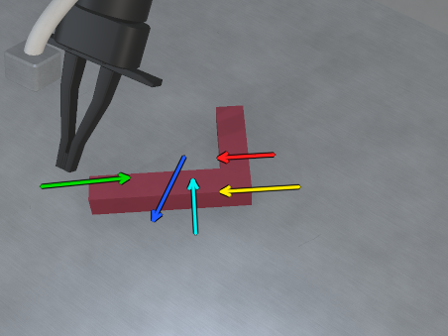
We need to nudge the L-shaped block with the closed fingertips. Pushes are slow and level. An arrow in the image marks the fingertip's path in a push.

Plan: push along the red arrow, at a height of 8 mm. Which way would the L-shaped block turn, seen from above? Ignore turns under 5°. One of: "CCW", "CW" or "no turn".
CCW
